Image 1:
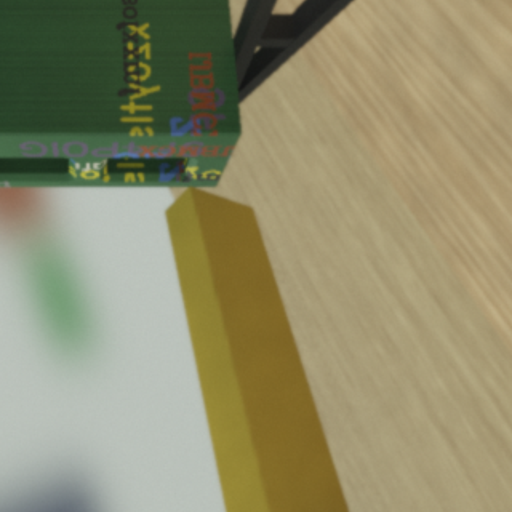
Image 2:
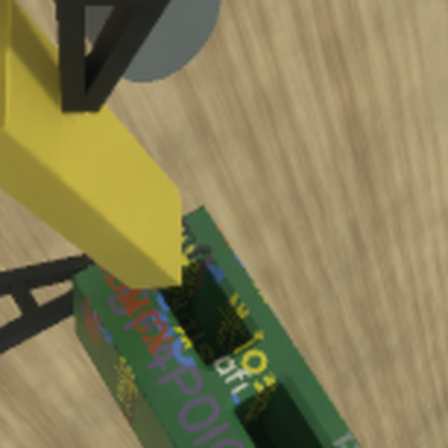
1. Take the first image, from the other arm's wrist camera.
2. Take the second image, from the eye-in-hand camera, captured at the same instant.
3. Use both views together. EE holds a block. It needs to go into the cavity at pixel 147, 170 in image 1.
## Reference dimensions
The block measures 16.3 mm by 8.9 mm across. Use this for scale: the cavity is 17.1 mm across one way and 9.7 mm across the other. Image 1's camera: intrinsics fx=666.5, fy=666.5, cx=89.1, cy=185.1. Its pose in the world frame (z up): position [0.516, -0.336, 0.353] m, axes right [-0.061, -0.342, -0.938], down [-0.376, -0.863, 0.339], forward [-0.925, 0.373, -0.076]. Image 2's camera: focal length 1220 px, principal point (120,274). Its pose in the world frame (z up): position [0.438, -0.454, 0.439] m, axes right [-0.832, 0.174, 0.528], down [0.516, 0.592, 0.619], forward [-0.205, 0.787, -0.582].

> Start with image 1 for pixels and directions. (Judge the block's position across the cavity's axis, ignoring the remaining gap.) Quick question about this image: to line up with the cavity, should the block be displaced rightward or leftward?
It should be displaced leftward.
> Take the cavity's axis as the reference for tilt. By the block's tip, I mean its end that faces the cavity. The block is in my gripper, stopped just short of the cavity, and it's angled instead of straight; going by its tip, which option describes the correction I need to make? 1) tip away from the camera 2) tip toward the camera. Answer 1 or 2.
2
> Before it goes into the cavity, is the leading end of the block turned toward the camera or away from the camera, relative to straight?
away
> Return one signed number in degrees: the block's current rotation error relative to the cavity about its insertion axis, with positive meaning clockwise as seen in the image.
31
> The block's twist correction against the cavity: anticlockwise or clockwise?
The twist correction is anticlockwise.
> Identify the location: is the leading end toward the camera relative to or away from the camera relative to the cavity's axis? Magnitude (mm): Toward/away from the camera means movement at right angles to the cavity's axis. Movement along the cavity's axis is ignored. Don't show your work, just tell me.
Toward, 1.5 mm
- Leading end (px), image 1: (208,209)
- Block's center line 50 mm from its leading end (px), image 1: (275,464)
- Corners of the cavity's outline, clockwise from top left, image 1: (107,160), (191,160), (185,179), (106,179)
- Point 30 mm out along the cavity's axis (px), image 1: (152,312)
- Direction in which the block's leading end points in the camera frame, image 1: [-0.08, -0.75, 0.66]
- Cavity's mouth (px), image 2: (204,308)
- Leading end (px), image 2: (155,239)
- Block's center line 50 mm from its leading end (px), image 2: (44,134)
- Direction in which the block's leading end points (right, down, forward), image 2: [0.31, 0.24, 0.92]
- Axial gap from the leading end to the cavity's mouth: 9.9 mm
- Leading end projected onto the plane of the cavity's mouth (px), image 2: (153,261)
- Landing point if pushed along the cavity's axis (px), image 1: (205,164)
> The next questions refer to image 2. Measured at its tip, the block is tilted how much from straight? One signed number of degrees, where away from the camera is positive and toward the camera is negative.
+9°
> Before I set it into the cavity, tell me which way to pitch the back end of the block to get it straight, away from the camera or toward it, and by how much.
Away from the camera by 9°
